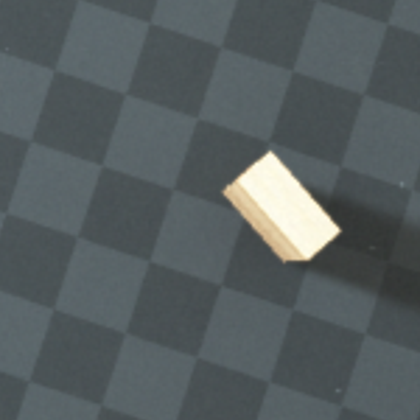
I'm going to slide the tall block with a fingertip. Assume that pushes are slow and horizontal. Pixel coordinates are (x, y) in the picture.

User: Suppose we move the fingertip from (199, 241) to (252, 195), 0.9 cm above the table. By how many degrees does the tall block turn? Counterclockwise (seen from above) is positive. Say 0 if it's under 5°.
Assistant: -24
